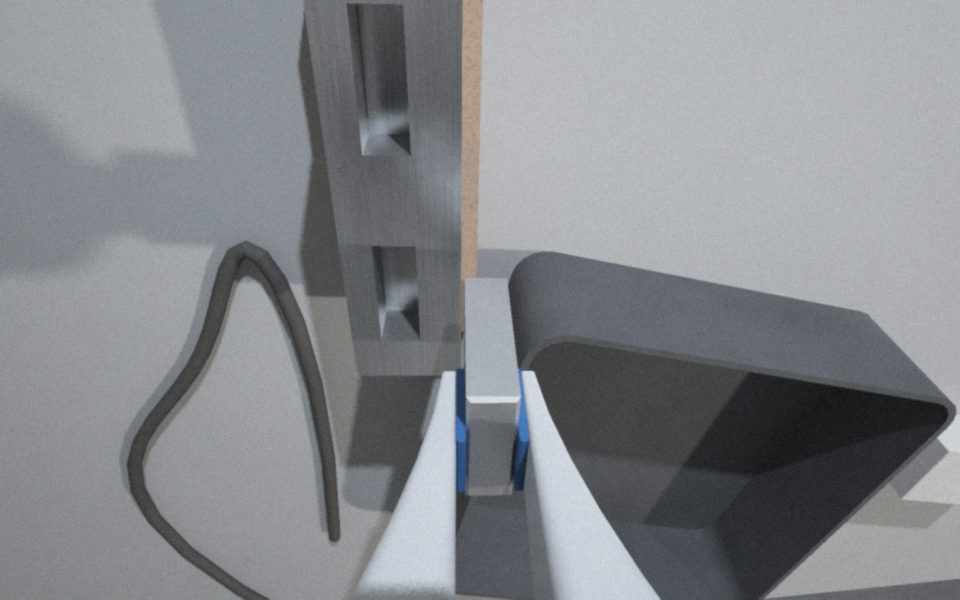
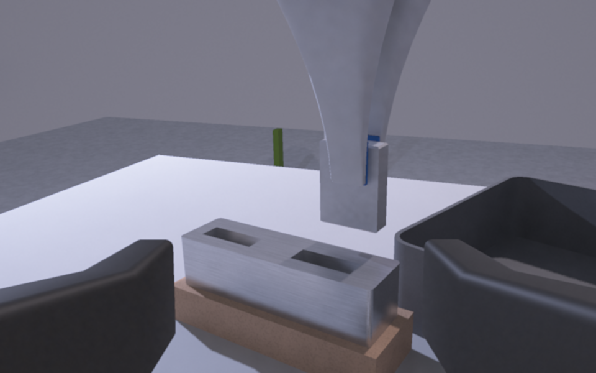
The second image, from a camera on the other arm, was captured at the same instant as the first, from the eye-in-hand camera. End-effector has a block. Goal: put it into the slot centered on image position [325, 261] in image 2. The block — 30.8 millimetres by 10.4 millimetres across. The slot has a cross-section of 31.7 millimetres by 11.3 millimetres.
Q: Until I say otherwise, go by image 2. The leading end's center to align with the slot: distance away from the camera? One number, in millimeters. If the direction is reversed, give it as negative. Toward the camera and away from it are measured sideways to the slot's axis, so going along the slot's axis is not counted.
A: -19.7

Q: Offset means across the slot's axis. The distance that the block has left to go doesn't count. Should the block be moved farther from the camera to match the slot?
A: No

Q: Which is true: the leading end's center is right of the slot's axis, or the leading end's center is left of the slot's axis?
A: Right

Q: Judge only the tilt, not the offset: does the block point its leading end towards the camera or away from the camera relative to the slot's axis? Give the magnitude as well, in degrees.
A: Away, 0.1°

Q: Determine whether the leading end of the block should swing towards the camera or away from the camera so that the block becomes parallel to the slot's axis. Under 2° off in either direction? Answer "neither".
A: neither
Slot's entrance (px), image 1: [397, 295]
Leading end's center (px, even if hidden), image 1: [484, 324]
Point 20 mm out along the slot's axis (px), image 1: [390, 343]
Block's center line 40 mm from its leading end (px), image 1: [490, 445]
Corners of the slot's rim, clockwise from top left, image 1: [371, 246], [415, 246], [420, 339], [381, 339]
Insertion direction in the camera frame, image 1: [-0.03, -0.59, 0.81]
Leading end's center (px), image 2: [352, 224]
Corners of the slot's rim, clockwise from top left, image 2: [290, 258], [303, 249], [361, 264], [349, 274]
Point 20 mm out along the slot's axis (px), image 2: [324, 220]
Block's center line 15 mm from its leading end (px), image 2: [352, 195]
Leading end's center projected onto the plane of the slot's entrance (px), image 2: [352, 243]
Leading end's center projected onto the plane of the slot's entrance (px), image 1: [482, 301]
